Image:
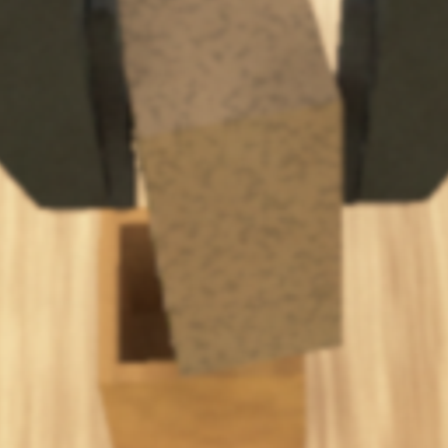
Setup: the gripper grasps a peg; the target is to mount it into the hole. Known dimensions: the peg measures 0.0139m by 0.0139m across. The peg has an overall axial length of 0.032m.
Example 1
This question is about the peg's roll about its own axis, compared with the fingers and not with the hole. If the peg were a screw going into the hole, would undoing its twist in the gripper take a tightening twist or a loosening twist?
It would take a tightening twist of 10 degrees.
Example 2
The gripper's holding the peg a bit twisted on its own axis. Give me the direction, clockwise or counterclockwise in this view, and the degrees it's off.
Counterclockwise, 10°
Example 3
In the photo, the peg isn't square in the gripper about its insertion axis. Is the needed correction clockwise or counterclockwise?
Clockwise
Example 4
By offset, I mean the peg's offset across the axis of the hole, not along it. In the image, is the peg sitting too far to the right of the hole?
Yes
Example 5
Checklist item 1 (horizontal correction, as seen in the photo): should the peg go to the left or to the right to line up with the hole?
Left
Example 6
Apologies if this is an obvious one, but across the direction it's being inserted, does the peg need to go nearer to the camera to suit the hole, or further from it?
further
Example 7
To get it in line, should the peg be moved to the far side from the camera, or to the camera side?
To the far side from the camera, 1.6 mm.
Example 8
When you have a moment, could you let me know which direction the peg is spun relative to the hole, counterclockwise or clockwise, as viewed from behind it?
Counterclockwise
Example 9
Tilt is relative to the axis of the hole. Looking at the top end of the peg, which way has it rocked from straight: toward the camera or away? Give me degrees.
Away from the camera, 3°
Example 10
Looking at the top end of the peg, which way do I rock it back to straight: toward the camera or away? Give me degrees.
Toward the camera, 3°
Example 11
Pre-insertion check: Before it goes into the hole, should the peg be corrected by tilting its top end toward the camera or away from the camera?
Its top end should be tilted 3° toward the camera.
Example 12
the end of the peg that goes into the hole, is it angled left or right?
right
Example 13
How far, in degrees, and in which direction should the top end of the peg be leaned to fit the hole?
2° to the right
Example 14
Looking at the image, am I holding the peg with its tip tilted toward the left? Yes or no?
No
